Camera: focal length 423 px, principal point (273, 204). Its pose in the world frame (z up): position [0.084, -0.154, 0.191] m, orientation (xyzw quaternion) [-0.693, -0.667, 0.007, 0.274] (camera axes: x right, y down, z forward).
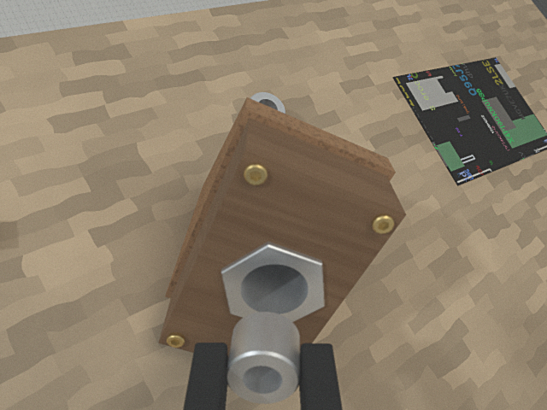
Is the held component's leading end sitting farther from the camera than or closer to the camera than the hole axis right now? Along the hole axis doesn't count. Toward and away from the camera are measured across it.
farther

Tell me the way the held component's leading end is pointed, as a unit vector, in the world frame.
[-0.75, 0.35, -0.56]

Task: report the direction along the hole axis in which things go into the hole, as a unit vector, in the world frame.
[-0.81, 0.28, -0.52]

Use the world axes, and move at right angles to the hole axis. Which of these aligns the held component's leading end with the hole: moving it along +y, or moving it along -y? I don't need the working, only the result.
+y

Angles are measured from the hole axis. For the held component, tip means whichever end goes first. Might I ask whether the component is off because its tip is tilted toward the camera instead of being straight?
No

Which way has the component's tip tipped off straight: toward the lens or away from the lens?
Away from the lens, by 5°.

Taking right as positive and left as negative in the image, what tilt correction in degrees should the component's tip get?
-3°
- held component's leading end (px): (266, 337)
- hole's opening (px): (274, 290)
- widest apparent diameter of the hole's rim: 68 px
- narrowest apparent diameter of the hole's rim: 50 px
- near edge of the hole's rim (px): (274, 264)
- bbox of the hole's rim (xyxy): [240, 264, 308, 314]
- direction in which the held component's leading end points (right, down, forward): [0.05, -0.46, 0.89]
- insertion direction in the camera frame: [-0.01, -0.53, 0.85]
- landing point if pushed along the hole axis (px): (266, 299)
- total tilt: 6°
